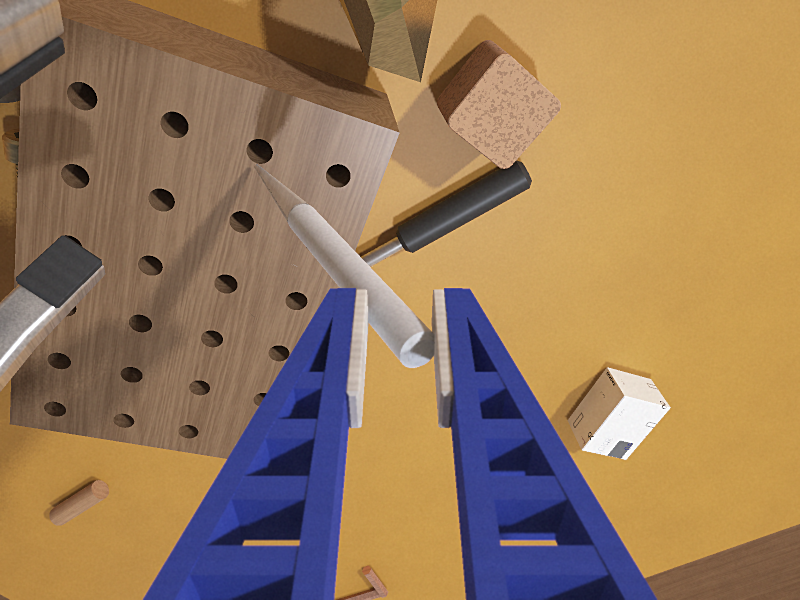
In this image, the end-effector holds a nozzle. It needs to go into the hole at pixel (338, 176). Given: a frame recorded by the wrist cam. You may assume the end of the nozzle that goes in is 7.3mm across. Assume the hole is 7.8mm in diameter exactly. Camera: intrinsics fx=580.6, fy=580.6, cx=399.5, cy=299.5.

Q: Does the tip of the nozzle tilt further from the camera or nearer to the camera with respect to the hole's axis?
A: Further
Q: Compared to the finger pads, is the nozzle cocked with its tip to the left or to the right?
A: Left
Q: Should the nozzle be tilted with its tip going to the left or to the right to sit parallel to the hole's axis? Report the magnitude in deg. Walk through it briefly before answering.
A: Tip at (256, 166)
50 mm back along its center line: (315, 233)
If it were straight, that would be at (235, 245)
The difference has a component of 78.4 px to the right
At about 4.35 px/mm, that's 78.4 / 4.35 = 18.0 mm
Its back end leans asin(18.0 / 50) = 21° that way, so its tip points to the left
Answer: 21° right
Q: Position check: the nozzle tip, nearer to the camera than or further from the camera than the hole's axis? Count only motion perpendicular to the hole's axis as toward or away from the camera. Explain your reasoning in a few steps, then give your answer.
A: Tip at (256, 166), hole at (338, 176)
Gap along the axis ≈ 3.2 mm
Pushed straight in, it lands at (257, 162)
Its miss has a component of 2.1 px nearer to the camera
Scale that way ≈ 3.04 px/mm
Offset = 2.1 / 3.04 = 0.7 mm
Answer: Nearer
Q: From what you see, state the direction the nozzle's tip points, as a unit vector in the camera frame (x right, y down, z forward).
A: [-0.47, -0.49, 0.74]
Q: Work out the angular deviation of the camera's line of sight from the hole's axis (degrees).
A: 22
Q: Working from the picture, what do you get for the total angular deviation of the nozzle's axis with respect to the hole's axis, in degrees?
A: 22
